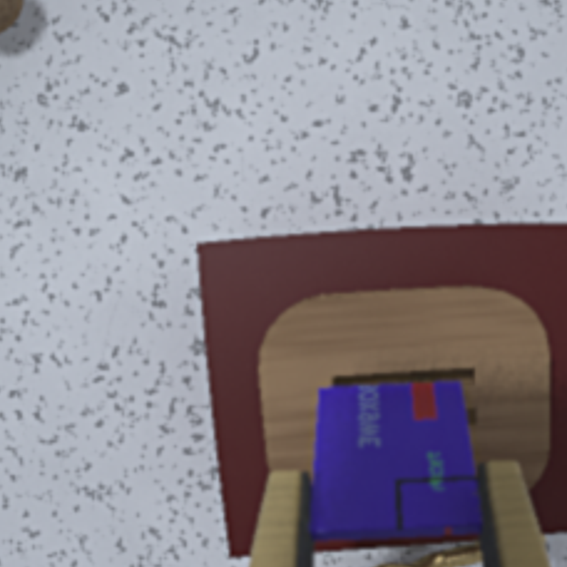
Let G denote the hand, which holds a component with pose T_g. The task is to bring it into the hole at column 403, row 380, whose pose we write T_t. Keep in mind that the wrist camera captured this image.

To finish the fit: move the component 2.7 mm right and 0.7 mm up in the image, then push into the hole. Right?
No. Tilt the component's rear end 29° up in the image, pivoting on its leading end. Then make that move, and slide it straight in.
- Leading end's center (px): [389, 388]
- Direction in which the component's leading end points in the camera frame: [-0.03, -0.69, 0.73]
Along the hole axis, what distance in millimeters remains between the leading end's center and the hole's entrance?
Hard to tell when looking along the axis: about 0 to 14 mm. A side view would settle it.
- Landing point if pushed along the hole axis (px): [388, 384]
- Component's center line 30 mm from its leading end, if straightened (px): [402, 426]
